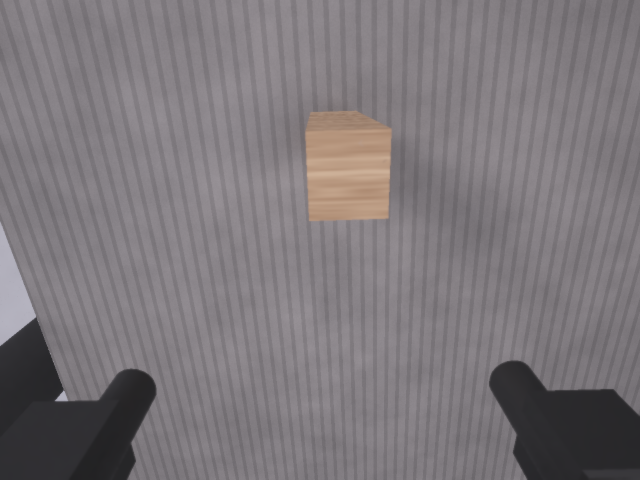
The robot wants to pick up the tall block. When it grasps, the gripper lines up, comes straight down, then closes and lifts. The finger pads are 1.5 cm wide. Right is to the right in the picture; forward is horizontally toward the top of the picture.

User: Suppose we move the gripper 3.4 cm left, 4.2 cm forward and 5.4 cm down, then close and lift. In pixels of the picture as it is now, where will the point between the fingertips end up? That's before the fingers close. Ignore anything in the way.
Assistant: [238, 207]

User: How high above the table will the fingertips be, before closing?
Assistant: 10.9 cm

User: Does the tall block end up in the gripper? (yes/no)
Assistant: no

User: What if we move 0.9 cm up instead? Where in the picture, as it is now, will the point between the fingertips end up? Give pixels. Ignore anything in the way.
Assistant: [323, 401]

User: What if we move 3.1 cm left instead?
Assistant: [226, 380]

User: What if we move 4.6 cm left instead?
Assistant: [180, 380]

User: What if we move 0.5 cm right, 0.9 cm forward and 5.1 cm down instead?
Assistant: [333, 282]

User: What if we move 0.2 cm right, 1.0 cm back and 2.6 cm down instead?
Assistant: [326, 354]

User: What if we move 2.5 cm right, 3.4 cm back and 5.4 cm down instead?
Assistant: [372, 357]
